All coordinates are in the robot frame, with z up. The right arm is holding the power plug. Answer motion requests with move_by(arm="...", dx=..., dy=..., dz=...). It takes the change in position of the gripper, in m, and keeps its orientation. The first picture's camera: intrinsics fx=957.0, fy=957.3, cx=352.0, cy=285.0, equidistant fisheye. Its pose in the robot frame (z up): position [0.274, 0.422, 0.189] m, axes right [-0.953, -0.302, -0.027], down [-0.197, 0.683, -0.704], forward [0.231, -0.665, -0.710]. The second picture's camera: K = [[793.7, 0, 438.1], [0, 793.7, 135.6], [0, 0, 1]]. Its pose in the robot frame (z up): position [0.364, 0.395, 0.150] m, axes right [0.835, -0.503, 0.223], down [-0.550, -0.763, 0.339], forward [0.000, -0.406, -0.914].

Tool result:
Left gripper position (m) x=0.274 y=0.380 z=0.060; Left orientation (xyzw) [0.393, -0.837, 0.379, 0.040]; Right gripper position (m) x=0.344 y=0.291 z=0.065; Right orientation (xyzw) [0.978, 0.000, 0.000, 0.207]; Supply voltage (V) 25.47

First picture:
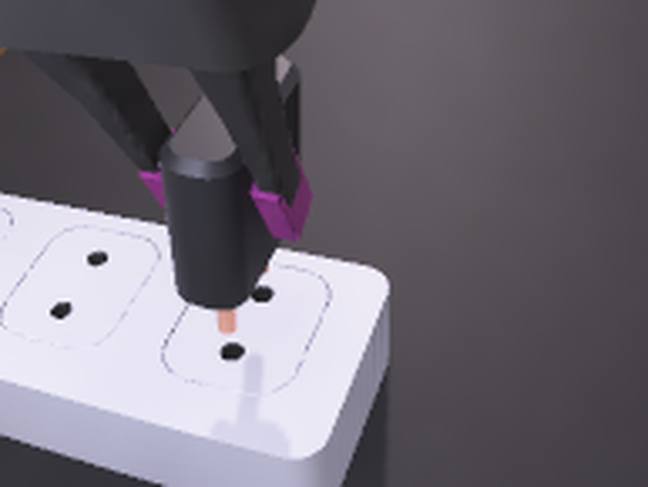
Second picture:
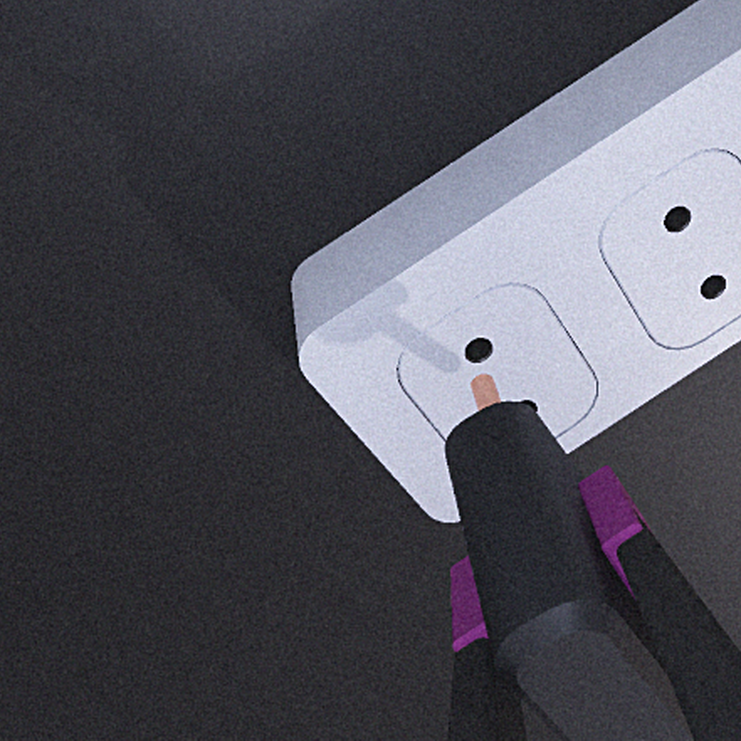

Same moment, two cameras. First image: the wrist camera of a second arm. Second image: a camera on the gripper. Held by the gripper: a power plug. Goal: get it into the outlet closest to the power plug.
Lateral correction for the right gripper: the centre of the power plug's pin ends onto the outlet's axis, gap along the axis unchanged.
move_by(arm="right", dx=0.001, dy=-0.003, dz=0.000)

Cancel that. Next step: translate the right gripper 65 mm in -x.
move_by(arm="right", dx=-0.065, dy=0.000, dz=0.000)
